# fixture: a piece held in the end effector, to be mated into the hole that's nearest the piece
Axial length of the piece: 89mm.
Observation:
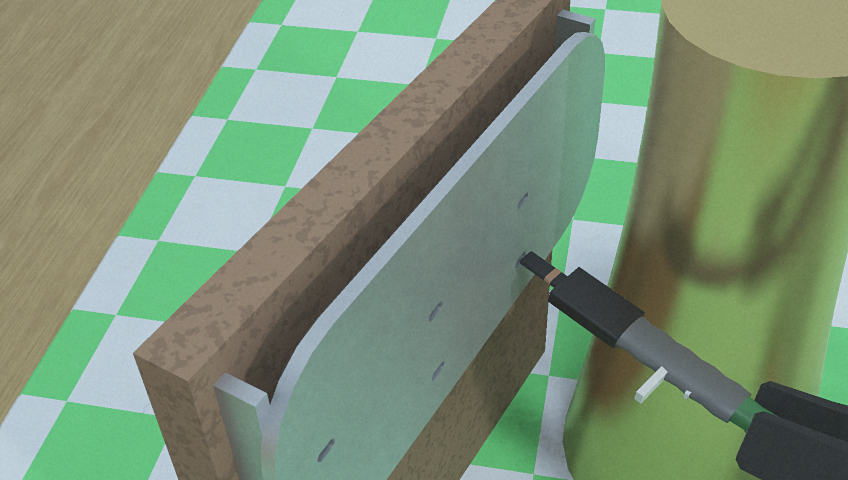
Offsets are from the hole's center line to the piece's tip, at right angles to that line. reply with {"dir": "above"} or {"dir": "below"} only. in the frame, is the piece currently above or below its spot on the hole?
{"dir": "above"}
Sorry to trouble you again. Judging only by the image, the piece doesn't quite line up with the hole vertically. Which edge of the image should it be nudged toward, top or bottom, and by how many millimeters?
Bottom, 1.2 mm
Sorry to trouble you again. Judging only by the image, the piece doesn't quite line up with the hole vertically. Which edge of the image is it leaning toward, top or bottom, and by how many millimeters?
Top, 1.2 mm
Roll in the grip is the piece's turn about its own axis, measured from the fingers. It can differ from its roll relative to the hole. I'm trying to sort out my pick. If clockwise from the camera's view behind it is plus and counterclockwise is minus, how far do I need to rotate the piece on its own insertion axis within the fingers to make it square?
26°
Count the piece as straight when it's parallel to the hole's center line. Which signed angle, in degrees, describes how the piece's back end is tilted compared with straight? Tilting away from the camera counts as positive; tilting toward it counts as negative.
-4°
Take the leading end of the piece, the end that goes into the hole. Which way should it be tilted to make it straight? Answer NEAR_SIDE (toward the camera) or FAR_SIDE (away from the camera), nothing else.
NEAR_SIDE
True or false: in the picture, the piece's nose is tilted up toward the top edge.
True
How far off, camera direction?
1.5 mm too close to the camera.
